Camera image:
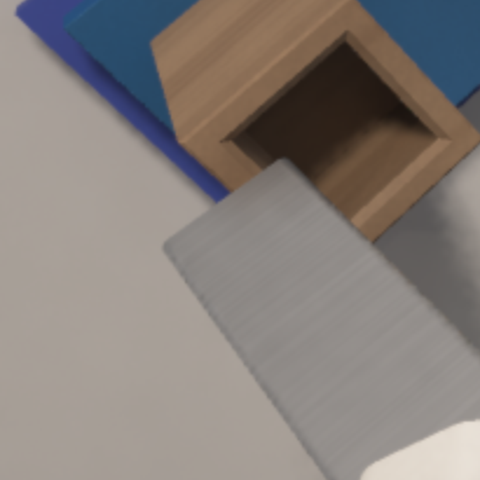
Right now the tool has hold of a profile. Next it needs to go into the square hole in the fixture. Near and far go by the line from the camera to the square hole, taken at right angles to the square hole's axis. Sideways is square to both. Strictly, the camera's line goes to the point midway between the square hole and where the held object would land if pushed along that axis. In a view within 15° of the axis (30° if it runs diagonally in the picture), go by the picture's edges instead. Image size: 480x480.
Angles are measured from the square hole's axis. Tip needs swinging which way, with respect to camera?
Away from the camera.

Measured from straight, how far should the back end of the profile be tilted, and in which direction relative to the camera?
14°, toward the camera

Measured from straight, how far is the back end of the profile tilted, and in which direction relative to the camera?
14°, away from the camera

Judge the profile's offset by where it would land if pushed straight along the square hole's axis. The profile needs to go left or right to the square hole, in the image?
Right

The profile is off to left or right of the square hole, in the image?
Left

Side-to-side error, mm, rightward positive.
-12.3 mm

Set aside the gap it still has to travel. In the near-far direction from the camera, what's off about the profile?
It's too far from the camera.

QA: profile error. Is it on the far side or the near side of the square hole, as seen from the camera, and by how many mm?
Far side, 5.3 mm

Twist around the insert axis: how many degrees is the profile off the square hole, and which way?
10°, clockwise

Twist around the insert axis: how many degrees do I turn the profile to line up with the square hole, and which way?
10°, counterclockwise

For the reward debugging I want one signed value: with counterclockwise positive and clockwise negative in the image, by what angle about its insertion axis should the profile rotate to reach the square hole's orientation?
10°

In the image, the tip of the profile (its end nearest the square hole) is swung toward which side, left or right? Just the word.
left

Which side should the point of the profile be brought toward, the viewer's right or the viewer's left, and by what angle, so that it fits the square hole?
The viewer's right, 8°

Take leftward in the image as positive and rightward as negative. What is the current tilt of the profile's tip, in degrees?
8°
